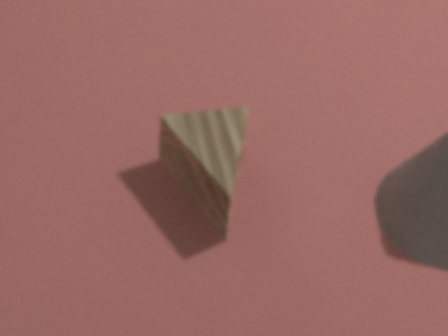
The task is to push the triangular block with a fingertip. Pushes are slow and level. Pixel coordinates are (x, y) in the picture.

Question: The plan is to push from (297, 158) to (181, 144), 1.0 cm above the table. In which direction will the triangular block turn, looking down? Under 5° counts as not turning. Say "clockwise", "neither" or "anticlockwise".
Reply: anticlockwise

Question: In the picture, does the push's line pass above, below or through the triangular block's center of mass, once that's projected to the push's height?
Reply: Above it

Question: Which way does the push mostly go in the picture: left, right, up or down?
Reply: left
